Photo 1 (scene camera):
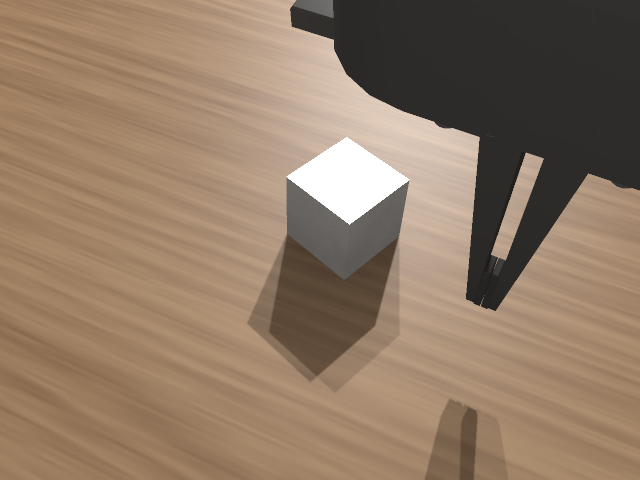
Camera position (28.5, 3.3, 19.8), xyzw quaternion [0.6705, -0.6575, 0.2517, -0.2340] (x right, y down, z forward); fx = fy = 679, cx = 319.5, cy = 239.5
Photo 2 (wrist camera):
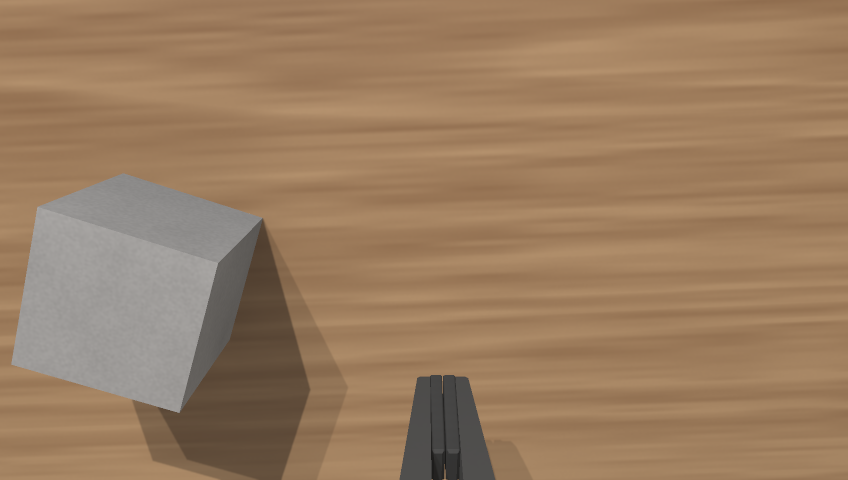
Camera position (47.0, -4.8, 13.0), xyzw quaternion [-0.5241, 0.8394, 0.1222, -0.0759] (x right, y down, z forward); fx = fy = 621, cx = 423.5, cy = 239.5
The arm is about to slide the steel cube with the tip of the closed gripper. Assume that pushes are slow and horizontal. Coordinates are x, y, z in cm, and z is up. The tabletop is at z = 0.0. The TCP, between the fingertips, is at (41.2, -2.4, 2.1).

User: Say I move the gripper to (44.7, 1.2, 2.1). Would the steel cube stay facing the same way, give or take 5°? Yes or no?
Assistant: Yes

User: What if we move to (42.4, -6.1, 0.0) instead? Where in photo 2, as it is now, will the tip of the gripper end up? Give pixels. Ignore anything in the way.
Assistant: (571, 226)
